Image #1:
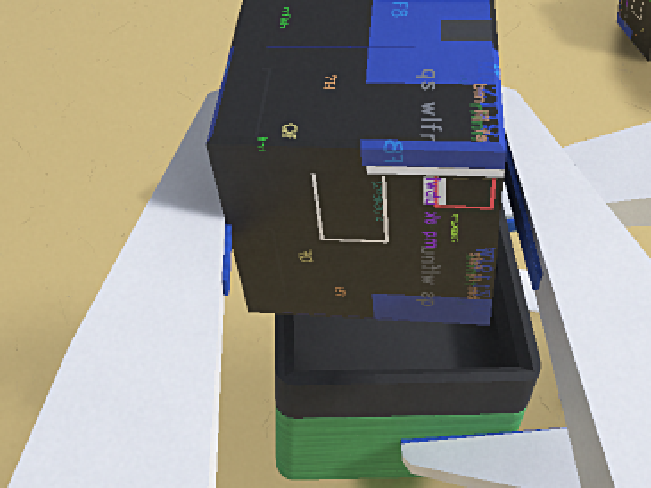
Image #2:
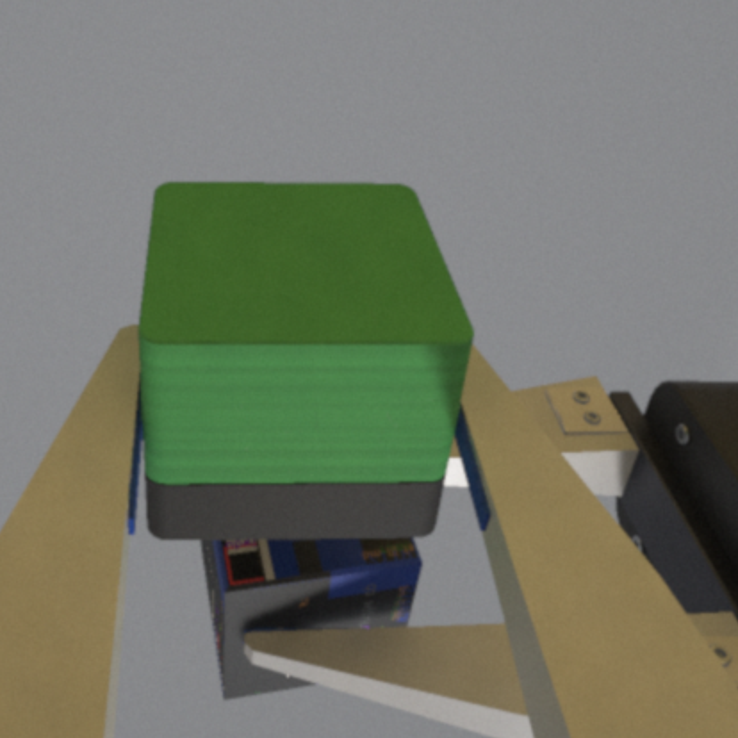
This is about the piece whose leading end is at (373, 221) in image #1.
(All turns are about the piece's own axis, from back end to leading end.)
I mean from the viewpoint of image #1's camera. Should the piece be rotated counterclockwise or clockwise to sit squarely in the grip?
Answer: counterclockwise
